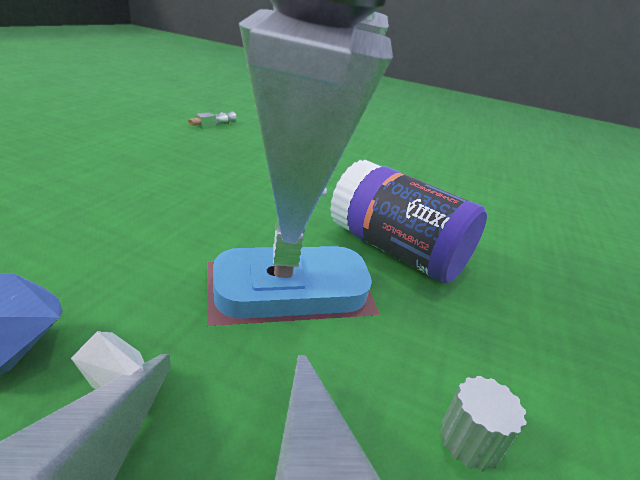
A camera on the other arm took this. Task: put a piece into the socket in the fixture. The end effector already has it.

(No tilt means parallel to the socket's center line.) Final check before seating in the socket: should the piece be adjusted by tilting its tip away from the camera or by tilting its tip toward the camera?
It should be adjusted by tilting its tip 7° away from the camera.

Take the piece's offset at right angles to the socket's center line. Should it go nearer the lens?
No

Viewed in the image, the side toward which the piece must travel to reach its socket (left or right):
Left

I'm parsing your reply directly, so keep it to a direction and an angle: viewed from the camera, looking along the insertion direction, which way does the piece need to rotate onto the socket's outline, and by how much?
counterclockwise 7°

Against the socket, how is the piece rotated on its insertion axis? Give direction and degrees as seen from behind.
Clockwise 7°

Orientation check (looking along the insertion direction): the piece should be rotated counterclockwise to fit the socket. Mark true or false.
True

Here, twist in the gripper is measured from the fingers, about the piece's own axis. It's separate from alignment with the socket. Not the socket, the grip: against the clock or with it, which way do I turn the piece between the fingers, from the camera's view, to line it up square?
with

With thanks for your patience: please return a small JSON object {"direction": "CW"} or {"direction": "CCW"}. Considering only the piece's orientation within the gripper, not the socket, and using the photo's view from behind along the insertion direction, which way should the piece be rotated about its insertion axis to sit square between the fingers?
{"direction": "CW"}

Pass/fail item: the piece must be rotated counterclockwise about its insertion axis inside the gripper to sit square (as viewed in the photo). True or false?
False
